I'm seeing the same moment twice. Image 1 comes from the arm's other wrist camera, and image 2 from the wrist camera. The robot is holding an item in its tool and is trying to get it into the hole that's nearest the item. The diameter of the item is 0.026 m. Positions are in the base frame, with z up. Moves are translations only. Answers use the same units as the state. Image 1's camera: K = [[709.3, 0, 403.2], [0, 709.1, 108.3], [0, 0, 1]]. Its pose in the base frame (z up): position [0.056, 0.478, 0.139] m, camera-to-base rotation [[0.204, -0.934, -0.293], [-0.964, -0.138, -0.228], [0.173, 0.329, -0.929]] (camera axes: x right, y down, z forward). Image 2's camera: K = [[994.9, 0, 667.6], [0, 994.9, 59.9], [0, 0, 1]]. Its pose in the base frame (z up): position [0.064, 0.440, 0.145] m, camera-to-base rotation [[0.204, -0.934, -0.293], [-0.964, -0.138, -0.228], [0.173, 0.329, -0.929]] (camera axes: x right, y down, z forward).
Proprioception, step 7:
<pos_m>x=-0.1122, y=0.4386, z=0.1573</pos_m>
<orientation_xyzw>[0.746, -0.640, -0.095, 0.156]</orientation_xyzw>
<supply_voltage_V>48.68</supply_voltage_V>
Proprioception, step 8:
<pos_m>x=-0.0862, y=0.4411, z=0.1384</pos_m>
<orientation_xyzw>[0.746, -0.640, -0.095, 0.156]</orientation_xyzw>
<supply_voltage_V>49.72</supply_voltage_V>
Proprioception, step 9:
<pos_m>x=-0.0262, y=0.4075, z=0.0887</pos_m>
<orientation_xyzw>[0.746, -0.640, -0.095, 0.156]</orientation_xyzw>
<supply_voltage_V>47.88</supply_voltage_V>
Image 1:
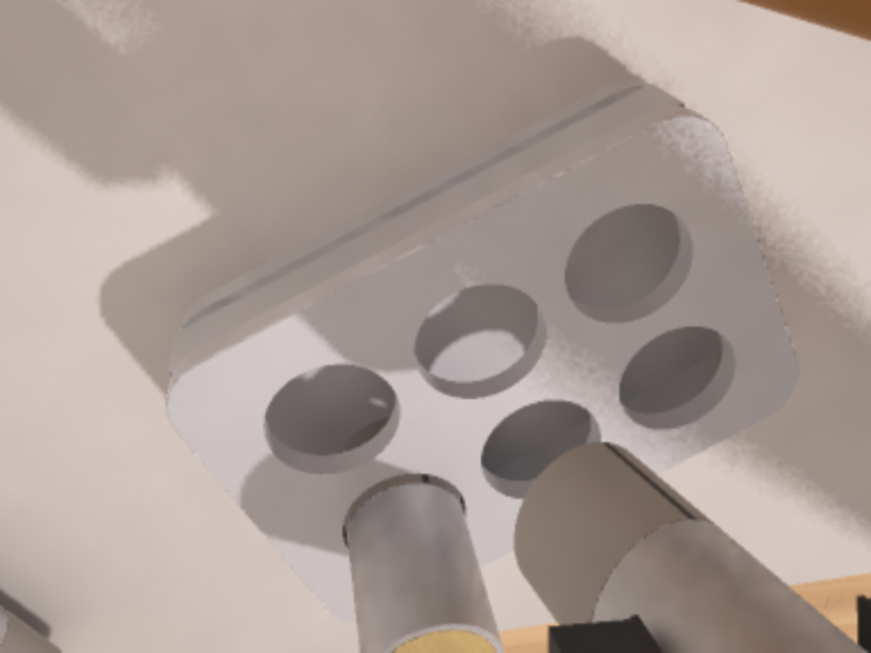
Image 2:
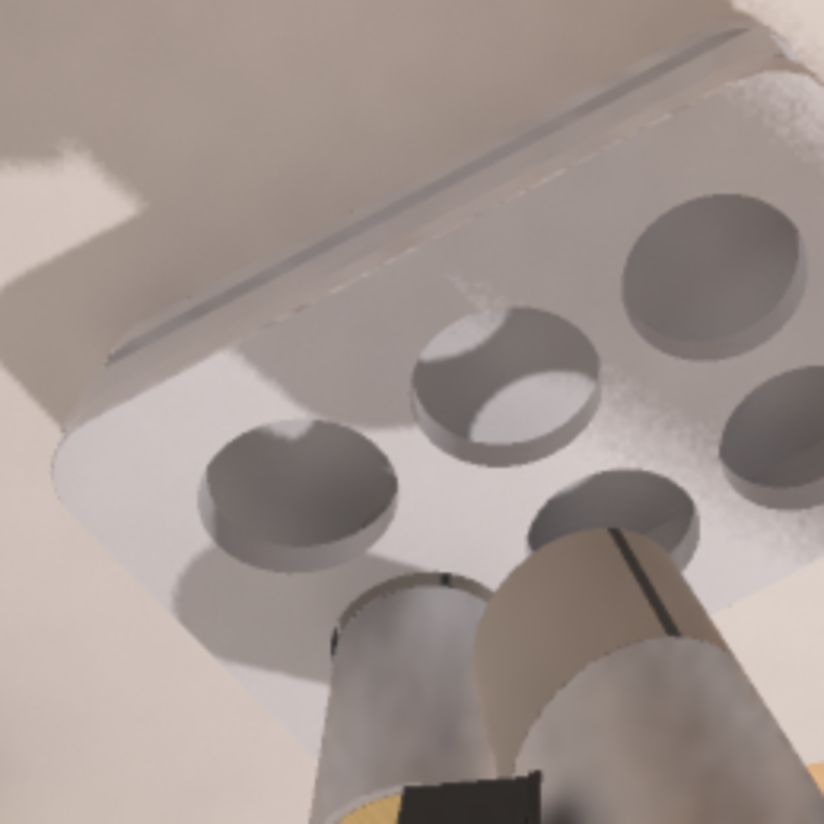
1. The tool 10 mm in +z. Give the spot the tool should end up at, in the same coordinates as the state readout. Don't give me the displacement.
x=-0.0262, y=0.4075, z=0.0987
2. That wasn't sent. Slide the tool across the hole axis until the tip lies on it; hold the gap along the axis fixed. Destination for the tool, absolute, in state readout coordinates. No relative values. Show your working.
Now at x=-0.0262, y=0.4075, z=0.0887
Move by x=0.0065, y=0.0088, z=0.0000
x: -0.0262 + 0.0065 = -0.0197
y: 0.4075 + 0.0088 = 0.4163
z: 0.0887 + 0.0000 = 0.0887
Answer: x=-0.0197, y=0.4163, z=0.0887
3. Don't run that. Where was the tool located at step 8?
x=-0.0862, y=0.4411, z=0.1384
